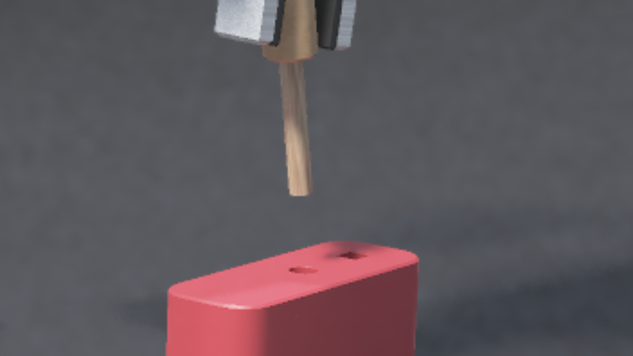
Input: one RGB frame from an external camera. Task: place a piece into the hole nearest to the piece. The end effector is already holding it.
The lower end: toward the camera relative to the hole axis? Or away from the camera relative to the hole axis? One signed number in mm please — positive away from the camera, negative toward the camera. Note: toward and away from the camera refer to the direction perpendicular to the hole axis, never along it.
2.4
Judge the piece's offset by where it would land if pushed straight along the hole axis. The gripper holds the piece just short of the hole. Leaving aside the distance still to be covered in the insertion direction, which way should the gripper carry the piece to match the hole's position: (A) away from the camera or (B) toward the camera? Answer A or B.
B
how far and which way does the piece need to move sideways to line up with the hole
1.0 mm right
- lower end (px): [301, 192]
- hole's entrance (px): [303, 270]
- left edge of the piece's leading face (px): [289, 192]
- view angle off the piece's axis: 71 degrees
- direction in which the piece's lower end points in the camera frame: [0.09, 0.91, 0.40]
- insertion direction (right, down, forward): [-0.03, 0.95, 0.31]
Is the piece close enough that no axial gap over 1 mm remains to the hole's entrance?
no
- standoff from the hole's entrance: 14.3 mm
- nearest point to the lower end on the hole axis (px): [306, 195]
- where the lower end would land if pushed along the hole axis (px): [298, 266]
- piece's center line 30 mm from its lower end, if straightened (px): [307, 32]
